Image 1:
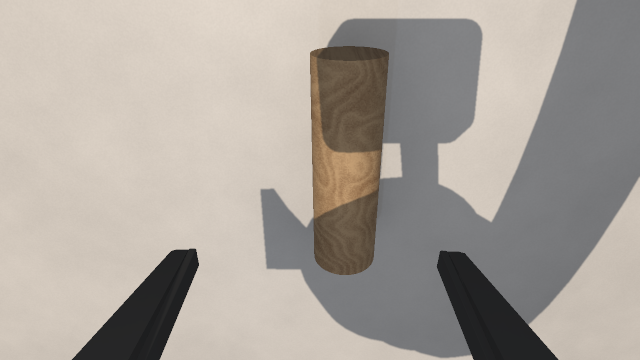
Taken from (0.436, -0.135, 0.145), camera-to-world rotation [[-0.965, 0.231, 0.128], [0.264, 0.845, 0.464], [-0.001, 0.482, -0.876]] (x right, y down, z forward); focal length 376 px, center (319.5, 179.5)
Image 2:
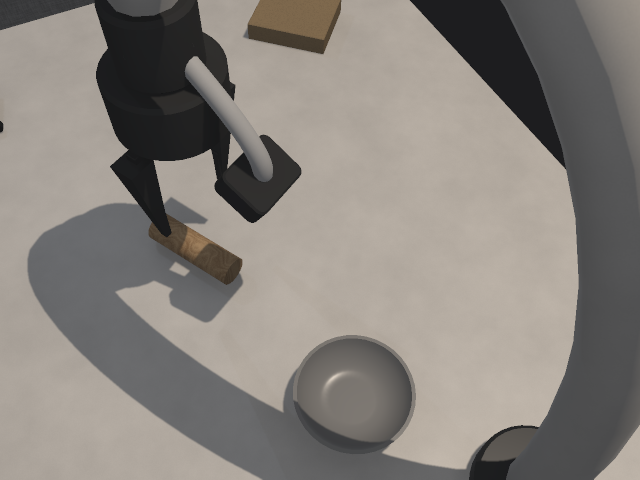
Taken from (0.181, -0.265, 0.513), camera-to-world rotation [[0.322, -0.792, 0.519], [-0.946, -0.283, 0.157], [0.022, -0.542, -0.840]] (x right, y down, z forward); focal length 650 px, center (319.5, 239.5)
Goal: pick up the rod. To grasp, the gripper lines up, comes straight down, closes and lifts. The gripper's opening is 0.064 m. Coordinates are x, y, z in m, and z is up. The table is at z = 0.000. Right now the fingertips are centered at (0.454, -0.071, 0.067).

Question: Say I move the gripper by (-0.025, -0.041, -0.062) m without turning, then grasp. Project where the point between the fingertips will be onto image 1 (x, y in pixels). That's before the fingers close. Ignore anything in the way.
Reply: (356, 38)

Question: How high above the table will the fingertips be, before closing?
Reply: 0.005 m

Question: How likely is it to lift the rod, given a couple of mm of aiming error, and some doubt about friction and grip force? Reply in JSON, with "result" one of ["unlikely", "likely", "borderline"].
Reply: {"result": "borderline"}

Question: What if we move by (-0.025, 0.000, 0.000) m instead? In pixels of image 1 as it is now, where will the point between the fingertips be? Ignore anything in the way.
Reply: (409, 237)

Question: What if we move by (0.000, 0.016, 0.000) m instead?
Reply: (332, 298)

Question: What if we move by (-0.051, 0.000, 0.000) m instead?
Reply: (514, 214)

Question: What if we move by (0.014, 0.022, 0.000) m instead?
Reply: (291, 322)
